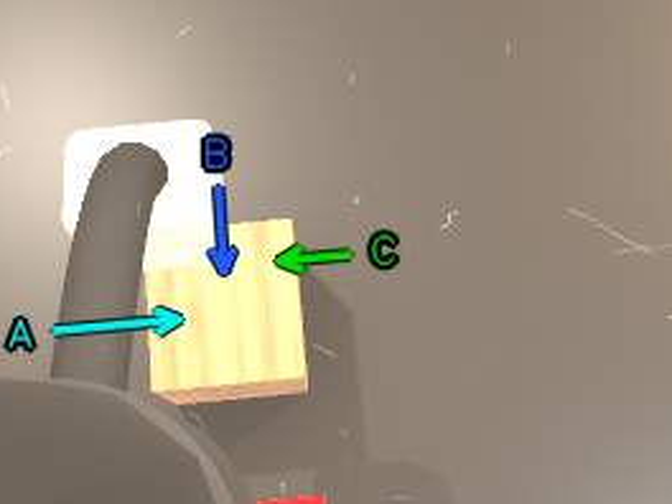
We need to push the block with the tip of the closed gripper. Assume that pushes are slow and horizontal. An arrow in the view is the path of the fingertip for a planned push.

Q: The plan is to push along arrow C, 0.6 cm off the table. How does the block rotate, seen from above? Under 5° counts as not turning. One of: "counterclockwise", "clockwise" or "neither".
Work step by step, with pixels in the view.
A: The push goes from [348, 254] to [279, 261].
In the view, it goes mostly left.
The center of mass is at [230, 316]. Projected to the push's height, it's at [236, 325].
The push's line passes above the center of mass.
Pushing left, above the center of mass, turns it counterclockwise.
Answer: counterclockwise
